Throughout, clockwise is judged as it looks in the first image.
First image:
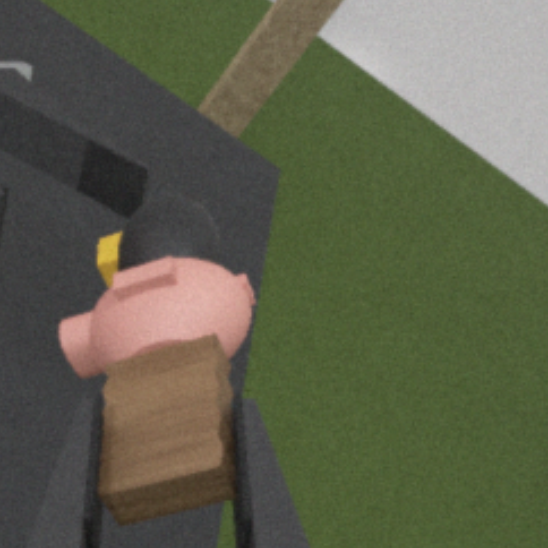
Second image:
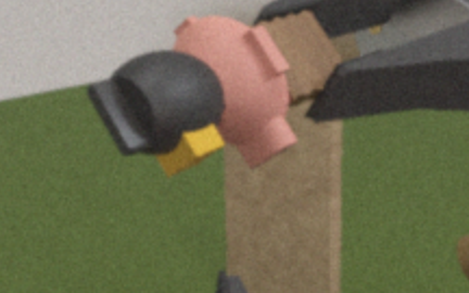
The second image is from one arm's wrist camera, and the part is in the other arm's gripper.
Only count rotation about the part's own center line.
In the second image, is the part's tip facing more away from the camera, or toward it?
Toward
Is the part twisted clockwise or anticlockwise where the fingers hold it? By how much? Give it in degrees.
Anticlockwise, 21.1°
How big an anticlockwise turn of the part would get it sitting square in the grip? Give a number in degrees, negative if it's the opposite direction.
-21.1
